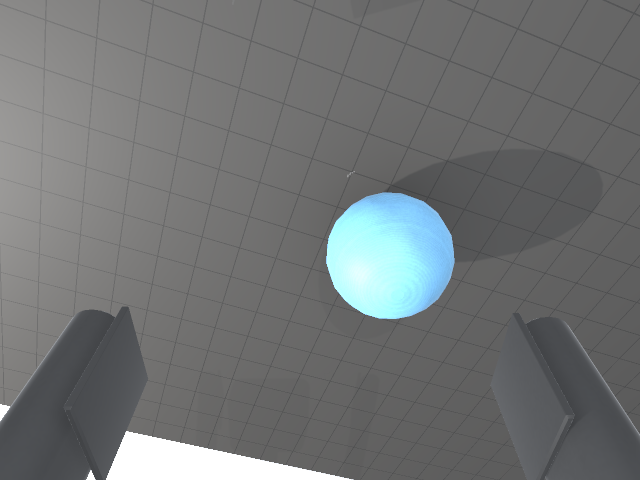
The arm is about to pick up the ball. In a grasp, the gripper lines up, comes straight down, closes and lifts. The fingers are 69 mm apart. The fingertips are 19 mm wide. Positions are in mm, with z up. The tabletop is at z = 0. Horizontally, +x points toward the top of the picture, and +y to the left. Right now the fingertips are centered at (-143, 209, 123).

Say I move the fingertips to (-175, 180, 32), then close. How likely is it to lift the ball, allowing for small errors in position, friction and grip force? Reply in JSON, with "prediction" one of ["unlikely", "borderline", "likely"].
{"prediction": "likely"}

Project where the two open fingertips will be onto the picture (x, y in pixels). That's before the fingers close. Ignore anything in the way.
(306, 236) and (481, 239)

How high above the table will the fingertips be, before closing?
32 mm

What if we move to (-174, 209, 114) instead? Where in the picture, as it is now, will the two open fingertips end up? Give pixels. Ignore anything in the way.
(178, 409) and (462, 414)

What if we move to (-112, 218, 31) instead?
(187, 70) and (399, 73)

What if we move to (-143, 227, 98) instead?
(98, 267) and (389, 272)
